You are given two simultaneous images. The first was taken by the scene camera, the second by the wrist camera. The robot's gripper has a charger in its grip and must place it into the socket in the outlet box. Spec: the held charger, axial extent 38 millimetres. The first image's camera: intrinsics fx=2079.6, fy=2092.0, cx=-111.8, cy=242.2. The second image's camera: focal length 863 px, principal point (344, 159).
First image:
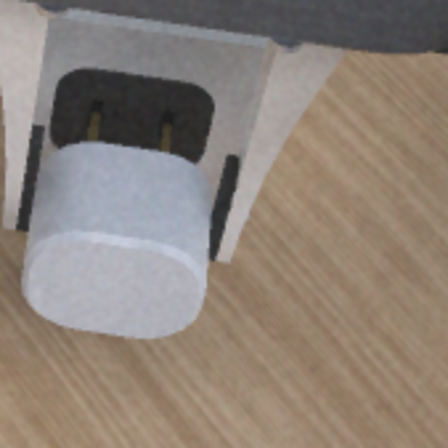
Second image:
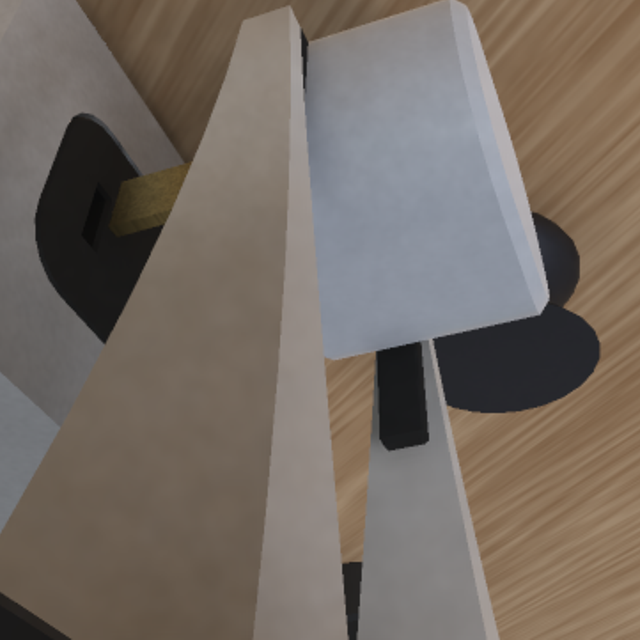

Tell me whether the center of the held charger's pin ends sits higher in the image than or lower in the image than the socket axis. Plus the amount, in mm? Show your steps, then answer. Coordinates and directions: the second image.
Leading end at (147, 251), socket at (129, 257)
Gap along the axis ≈ 2.0 mm
Pushed straight in, it lands at (130, 255)
Its miss has a component of 1.3 px up in the image
Scale that way ≈ 9.66 px/mm
Offset = 1.3 / 9.66 = 0.1 mm
Answer: higher, 0.1 mm
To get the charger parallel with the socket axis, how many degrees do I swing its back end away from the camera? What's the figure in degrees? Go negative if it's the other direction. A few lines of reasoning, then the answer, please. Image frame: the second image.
Leading end at (147, 251)
30 mm back along its center line: (426, 176)
If it were straight, that would be at (426, 175)
The difference has a component of 0.2 px away from the camera
At about 1.56 px/mm, that's 0.2 / 1.56 = 0.1 mm
Its back end leans asin(0.1 / 30) = 0° that way
Answer: 0
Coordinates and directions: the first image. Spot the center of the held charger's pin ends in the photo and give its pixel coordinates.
(129, 130)
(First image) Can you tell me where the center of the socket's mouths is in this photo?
(130, 121)
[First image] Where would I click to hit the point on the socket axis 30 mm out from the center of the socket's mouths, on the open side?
(118, 245)
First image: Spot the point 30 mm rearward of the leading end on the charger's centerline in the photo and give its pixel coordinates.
(116, 255)
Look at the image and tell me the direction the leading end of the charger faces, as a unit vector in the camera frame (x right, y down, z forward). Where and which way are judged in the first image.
[0.15, -0.73, 0.66]
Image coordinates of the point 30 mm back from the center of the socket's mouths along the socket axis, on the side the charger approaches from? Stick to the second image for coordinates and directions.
(405, 182)
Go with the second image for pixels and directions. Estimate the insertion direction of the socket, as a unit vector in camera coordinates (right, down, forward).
[-0.94, 0.26, 0.23]
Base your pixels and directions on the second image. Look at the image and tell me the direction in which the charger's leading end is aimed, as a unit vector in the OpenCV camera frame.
[-0.94, 0.26, 0.23]
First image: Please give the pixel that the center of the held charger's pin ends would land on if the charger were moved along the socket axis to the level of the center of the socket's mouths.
(130, 121)
